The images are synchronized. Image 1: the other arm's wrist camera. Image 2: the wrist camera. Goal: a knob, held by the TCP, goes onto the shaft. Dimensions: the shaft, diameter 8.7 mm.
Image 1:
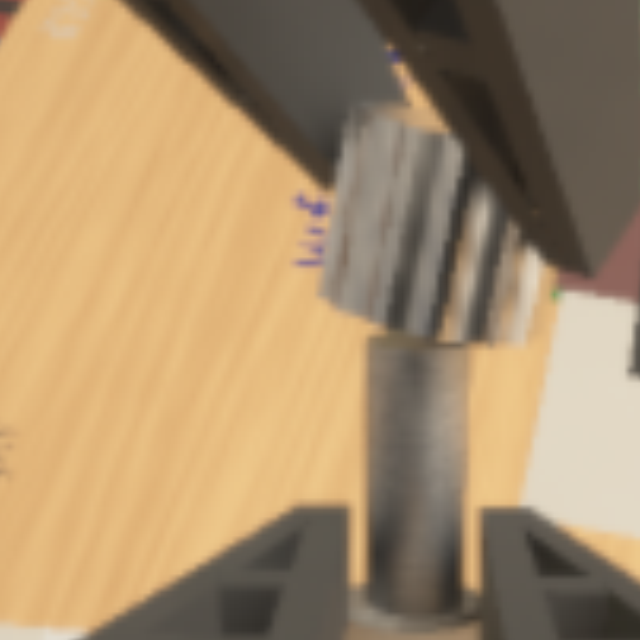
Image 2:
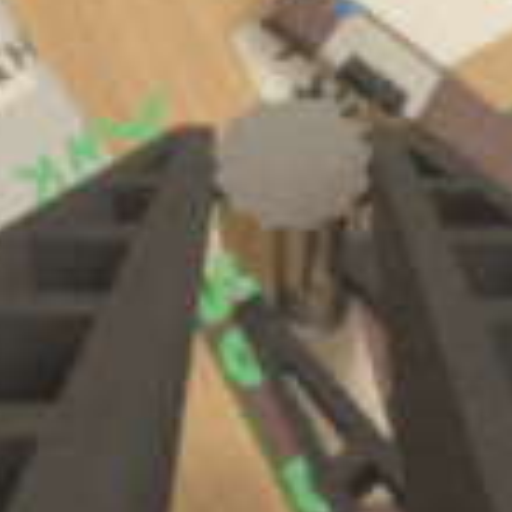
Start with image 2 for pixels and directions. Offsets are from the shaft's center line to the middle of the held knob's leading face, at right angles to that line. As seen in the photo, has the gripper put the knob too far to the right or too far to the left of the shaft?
It has put it too far to the right.
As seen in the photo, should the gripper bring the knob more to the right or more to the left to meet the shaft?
It should bring it more to the left.
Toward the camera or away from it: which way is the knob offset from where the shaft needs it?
Toward
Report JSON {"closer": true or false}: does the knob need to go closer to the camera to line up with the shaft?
{"closer": false}
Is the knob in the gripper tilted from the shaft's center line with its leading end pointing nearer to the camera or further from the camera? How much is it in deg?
2° nearer
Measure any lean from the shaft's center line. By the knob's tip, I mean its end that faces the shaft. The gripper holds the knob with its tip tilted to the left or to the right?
The tip is tilted to the left.
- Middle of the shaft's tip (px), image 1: [418, 339]
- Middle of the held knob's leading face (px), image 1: [429, 313]
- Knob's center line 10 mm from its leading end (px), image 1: [454, 187]
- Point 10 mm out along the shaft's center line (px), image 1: [420, 213]
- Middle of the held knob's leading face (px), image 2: [291, 226]
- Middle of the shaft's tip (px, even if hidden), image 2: [281, 231]
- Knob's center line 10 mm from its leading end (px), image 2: [291, 182]
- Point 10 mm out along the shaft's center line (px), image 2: [268, 195]
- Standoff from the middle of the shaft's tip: 2.4 mm
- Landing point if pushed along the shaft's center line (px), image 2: [294, 234]
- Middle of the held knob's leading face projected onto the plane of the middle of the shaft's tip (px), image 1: [429, 343]
